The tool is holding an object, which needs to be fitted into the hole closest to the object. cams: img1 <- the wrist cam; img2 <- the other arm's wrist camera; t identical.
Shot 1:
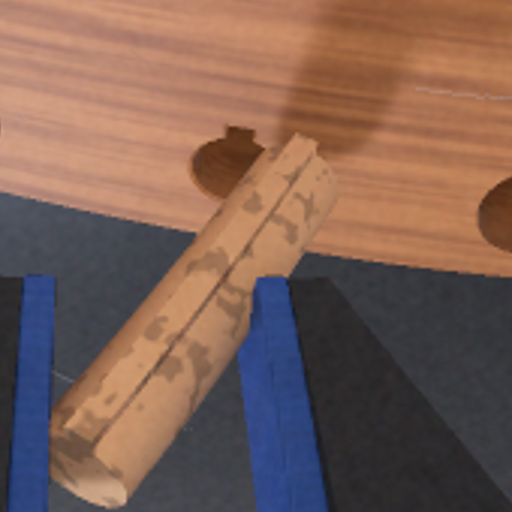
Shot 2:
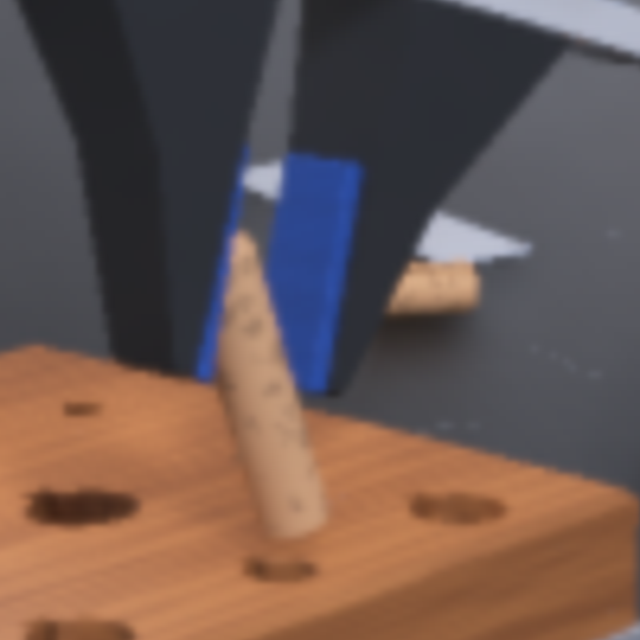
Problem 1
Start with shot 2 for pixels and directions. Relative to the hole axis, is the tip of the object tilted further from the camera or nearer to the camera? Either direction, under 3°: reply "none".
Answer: further
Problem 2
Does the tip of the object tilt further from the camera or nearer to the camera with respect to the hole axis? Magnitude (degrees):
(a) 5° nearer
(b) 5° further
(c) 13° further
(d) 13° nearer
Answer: c
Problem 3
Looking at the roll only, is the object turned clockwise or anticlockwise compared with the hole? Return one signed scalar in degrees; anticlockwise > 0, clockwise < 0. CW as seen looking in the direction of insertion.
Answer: -1
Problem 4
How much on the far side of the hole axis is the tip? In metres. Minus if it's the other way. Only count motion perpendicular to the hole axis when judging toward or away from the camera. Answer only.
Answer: 0.0070
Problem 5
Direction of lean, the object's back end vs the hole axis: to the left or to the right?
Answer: left
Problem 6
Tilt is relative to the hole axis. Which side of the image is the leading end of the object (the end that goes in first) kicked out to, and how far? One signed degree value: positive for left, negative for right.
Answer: -13°
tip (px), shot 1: [297, 180]
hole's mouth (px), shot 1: [235, 172]
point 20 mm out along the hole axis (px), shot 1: [193, 332]
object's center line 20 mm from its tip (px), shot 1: [187, 330]
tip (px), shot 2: [293, 518]
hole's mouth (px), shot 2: [281, 568]
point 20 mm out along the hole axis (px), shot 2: [277, 399]
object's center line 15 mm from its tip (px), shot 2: [261, 408]
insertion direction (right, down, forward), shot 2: [0.05, 0.90, 0.43]
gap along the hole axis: 0.0037 m
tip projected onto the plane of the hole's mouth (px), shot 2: [294, 549]
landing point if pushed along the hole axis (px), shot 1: [301, 153]
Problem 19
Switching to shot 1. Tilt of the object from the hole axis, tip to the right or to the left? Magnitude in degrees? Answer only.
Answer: right, 18°
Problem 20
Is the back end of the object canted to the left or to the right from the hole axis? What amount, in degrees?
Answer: left, 18°
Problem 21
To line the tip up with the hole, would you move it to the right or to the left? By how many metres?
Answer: left, 0.0059 m
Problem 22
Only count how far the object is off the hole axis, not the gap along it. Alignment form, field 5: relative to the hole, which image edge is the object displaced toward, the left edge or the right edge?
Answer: Right edge
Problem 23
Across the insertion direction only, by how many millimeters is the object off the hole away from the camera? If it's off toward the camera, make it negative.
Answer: -4.1 mm
